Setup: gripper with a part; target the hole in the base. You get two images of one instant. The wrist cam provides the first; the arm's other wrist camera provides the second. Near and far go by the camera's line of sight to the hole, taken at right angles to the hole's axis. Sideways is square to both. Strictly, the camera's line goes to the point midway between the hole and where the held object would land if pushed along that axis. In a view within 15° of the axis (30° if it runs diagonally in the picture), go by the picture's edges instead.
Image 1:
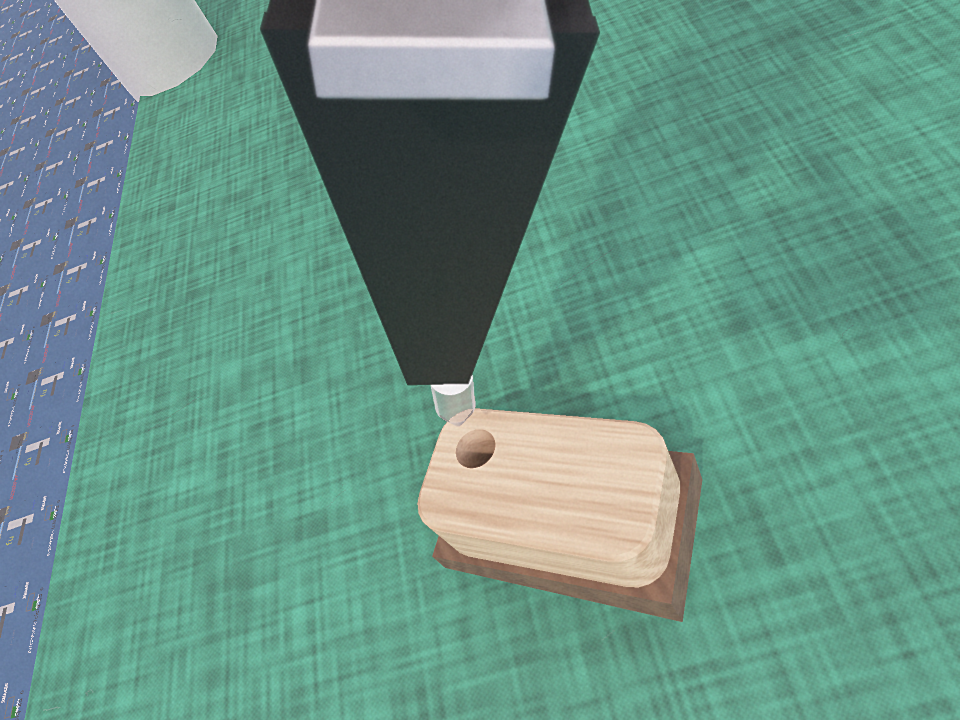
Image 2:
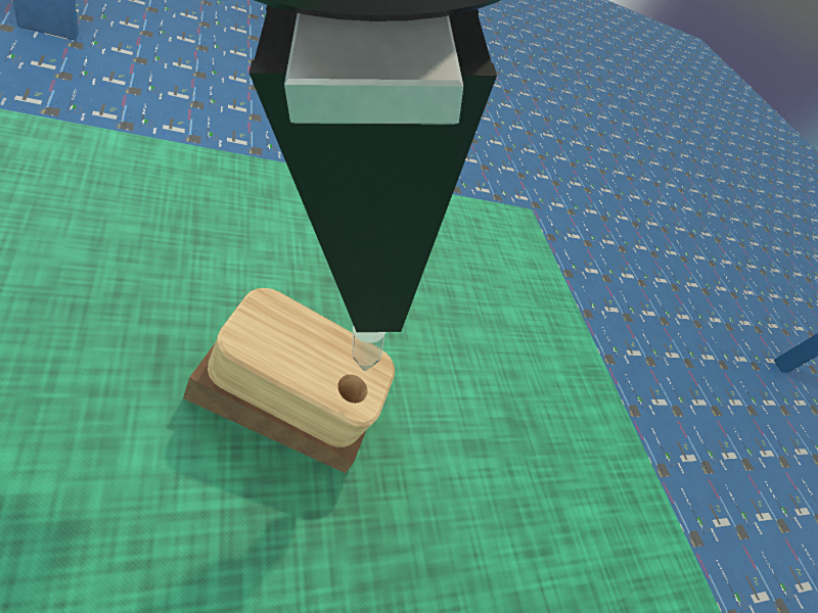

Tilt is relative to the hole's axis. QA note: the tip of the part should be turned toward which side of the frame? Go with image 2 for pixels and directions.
Left
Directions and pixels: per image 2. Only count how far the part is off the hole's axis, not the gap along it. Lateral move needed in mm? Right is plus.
1 mm
